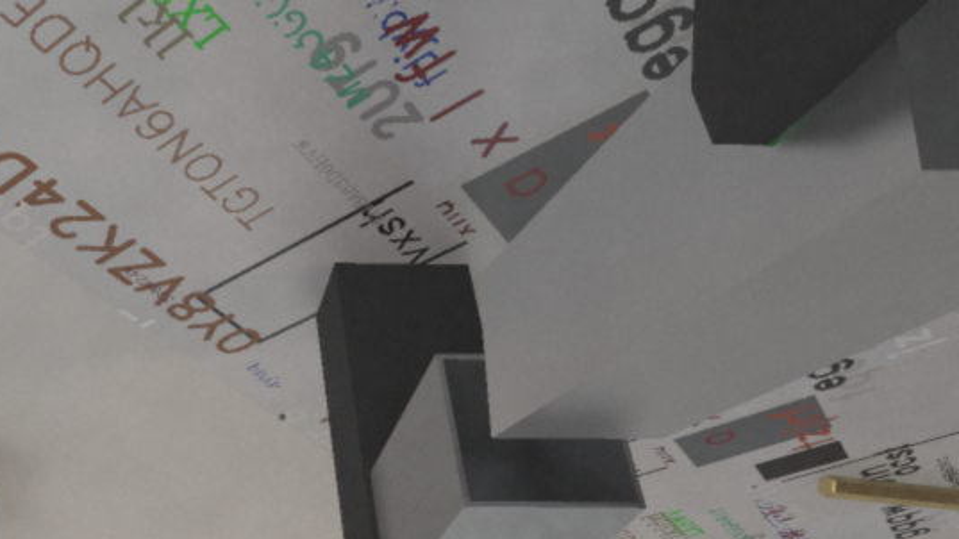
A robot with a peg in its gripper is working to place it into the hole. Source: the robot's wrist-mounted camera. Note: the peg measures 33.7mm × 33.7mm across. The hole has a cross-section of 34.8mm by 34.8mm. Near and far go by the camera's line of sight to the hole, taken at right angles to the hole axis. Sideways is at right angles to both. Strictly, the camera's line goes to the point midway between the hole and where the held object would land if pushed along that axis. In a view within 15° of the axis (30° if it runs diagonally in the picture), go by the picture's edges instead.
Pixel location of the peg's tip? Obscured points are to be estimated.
[569, 356]

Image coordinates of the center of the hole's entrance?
[537, 428]

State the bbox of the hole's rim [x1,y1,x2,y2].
[442, 358, 639, 502]

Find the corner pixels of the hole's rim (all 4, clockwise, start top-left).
[442, 358], [599, 360], [639, 502], [469, 501]

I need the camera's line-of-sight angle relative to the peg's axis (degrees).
32

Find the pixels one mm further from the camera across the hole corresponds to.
3.8

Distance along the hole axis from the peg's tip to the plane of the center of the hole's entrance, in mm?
18.1 mm

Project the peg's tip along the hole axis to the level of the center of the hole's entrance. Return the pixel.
[532, 404]

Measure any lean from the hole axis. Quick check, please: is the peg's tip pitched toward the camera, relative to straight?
No

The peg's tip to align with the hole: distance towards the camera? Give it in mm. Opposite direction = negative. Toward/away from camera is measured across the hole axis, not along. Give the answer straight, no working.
4.6
